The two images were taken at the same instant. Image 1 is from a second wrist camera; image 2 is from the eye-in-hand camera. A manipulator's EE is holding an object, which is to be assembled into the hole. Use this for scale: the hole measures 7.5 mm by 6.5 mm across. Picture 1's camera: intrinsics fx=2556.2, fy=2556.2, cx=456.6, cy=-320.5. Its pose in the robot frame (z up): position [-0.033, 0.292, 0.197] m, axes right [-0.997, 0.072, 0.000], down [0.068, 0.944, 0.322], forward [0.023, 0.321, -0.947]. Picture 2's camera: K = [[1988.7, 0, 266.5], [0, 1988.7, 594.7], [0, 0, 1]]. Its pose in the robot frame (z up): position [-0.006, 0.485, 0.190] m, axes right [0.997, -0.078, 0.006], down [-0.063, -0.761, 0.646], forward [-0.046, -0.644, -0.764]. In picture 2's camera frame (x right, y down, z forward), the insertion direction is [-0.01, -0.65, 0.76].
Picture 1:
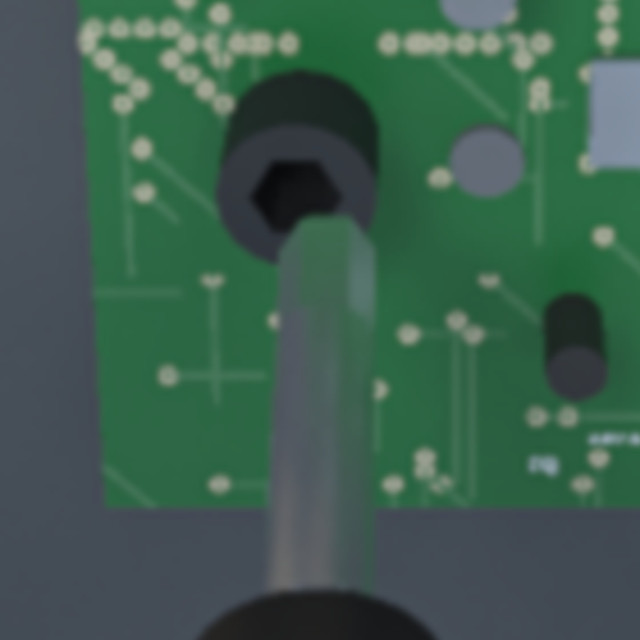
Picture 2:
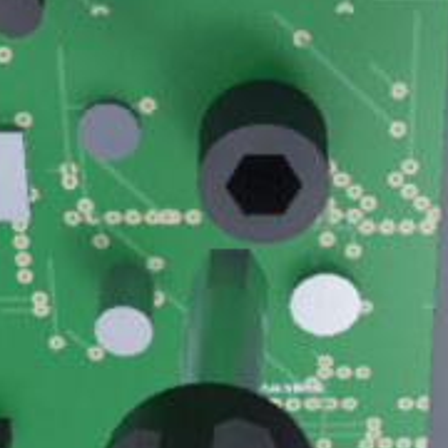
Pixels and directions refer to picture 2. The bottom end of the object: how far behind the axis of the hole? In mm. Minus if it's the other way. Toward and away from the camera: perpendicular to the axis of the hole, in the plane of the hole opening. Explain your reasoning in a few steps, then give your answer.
Picture 2: tip at (230, 278), hole at (263, 185)
Picture 1: tip at (327, 246), hole at (296, 197)
Let g be the gap along the axis, d the offset away from picture 2's camera, and s the offset to the right in picture 2
s ≈ -3.1 mm
In picture 2 it looks 8.3 mm out along the axis: 0.48 g + 0.88 d + 0.01 s = 8.3
In picture 1 it looks 3.3 mm out along the axis: 0.51 g - 0.86 d + 0.09 s = 3.3
Solving: g = 12.0 mm, d = 2.9 mm
Final answer: +2.9
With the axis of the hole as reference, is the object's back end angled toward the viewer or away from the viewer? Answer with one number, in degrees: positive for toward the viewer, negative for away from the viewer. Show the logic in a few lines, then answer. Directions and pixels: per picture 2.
If it were straight, the object would be seen about 31° from end-on
It's seen about 22° from end-on
Its back end leans 31 - 22 = 9° toward the viewer, so its tip points away from the viewer
Final answer: +9
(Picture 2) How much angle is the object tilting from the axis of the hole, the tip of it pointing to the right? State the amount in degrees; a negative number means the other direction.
+2
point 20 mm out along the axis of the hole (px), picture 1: (279, 342)
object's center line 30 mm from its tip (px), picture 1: (319, 561)
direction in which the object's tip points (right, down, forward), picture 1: [-0.03, -0.47, 0.88]
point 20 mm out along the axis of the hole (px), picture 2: (264, 297)
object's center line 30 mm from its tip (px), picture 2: (215, 424)
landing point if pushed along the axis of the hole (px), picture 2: (231, 212)
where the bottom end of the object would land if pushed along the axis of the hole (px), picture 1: (335, 164)
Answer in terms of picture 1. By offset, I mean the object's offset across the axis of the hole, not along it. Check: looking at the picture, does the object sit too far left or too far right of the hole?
Too far right
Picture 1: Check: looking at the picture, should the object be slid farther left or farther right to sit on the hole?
Farther left
